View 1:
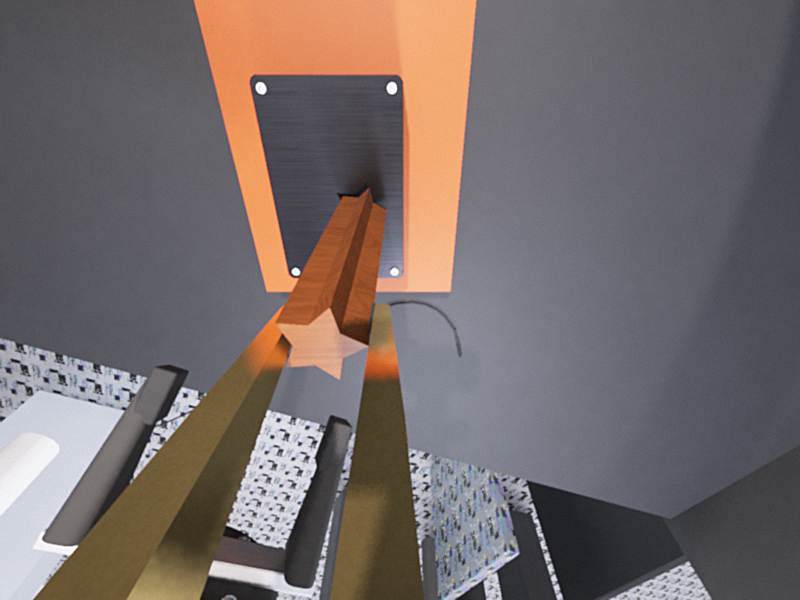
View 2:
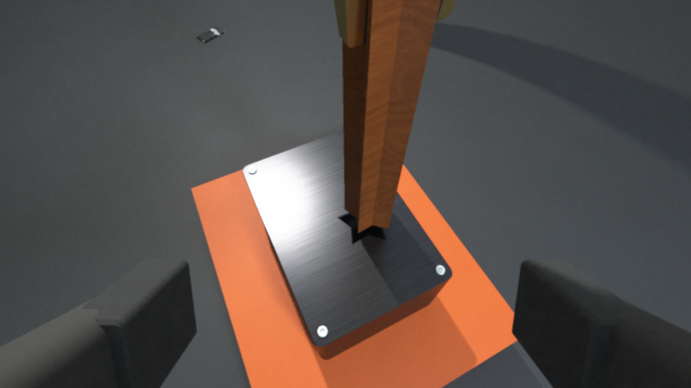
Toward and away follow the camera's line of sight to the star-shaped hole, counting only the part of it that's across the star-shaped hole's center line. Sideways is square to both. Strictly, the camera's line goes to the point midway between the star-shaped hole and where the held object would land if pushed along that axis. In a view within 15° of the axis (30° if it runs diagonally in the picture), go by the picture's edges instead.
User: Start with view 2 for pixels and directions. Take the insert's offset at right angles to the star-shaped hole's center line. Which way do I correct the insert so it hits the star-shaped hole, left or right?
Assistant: left
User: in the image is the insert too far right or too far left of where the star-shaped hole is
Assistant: too far right
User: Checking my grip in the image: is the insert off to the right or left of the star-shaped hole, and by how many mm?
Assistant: Right, 1.7 mm
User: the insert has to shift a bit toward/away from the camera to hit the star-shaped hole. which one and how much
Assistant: toward, 2.3 mm
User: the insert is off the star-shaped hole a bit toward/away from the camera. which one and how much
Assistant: away, 2.3 mm
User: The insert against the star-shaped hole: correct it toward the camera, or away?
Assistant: toward the camera
